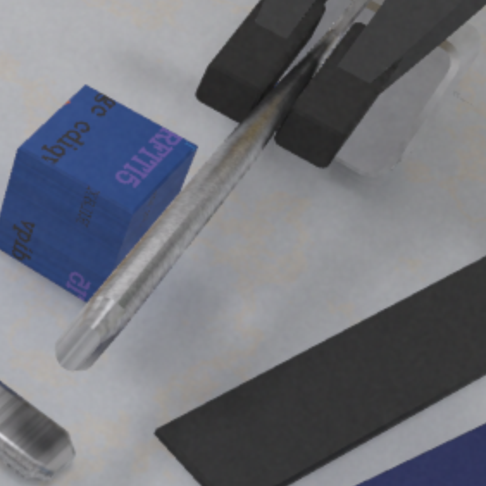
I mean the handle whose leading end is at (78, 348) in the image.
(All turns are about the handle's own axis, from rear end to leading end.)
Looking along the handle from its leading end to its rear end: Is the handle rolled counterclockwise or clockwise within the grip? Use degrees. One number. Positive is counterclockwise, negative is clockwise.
-8
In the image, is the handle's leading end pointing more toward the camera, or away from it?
toward
